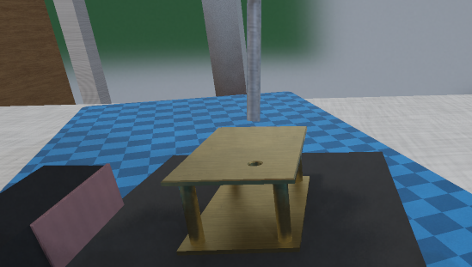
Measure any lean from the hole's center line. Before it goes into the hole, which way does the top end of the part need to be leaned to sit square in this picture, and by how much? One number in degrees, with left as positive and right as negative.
7°
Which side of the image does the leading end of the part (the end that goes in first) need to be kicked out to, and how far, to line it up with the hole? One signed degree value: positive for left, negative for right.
-7°
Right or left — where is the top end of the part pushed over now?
It is pushed over to the right.
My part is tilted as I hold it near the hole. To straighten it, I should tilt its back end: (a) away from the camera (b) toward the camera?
b
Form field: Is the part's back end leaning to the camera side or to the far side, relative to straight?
The back end leans 8° to the far side.
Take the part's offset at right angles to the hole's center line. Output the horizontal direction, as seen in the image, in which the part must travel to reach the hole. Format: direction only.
left
